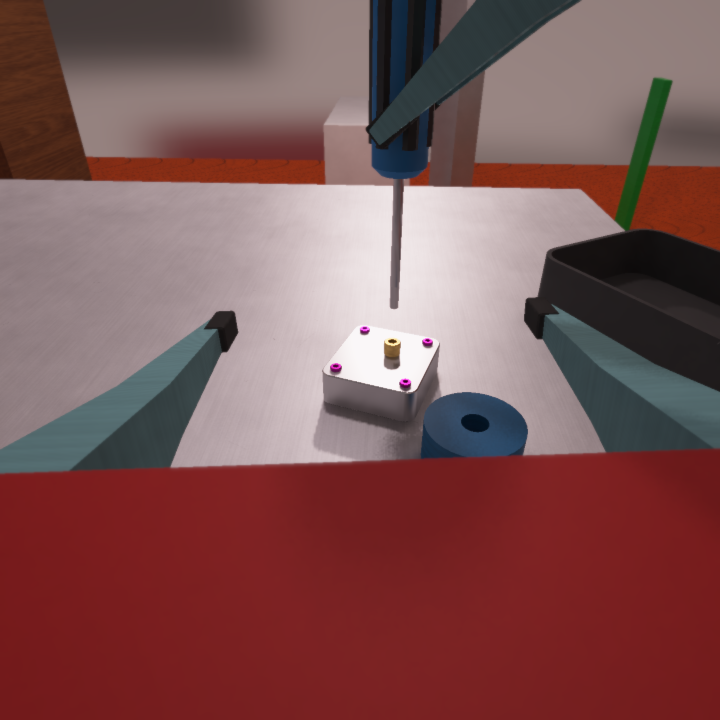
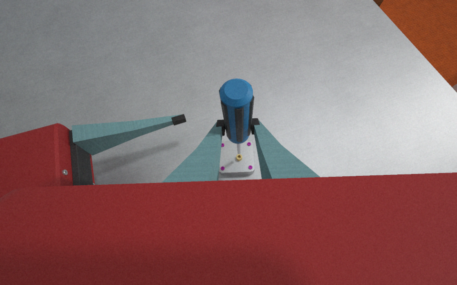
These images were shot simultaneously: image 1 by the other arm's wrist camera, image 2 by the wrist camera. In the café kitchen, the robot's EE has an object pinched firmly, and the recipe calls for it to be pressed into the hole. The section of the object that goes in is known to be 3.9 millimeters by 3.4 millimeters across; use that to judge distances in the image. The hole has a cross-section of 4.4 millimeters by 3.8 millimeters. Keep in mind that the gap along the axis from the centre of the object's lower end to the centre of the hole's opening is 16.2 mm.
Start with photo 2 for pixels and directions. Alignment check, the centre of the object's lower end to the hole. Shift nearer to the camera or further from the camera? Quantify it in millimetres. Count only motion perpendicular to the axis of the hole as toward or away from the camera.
0.0 mm

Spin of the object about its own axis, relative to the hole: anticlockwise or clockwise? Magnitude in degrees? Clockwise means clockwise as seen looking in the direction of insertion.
Can't tell exactly from this view: somewhere between 7° clockwise and 38° anticlockwise. A closer look or another angle would help.

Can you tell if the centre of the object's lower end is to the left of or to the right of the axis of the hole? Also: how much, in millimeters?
0.0 mm

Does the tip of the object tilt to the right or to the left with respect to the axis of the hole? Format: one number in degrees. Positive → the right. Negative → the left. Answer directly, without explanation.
0

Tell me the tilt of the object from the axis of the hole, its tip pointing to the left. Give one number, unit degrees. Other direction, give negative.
0

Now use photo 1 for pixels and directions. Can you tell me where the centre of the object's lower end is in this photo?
(393, 307)

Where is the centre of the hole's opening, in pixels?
(392, 341)

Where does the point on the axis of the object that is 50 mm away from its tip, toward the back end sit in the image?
(398, 183)

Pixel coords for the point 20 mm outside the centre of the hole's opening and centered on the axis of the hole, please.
(394, 299)

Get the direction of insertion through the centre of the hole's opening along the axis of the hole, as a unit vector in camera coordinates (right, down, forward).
[-0.01, 0.83, 0.55]

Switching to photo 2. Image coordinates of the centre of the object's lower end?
(239, 152)

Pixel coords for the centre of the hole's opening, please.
(239, 156)

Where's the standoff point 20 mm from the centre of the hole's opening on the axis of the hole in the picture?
(238, 151)

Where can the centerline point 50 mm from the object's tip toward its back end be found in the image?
(238, 136)

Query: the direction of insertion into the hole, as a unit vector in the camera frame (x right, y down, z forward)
[0.04, 0.35, 0.94]

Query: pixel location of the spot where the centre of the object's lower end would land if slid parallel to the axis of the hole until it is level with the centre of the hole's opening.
(239, 156)

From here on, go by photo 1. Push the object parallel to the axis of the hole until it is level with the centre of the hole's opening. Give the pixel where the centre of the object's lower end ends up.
(392, 341)
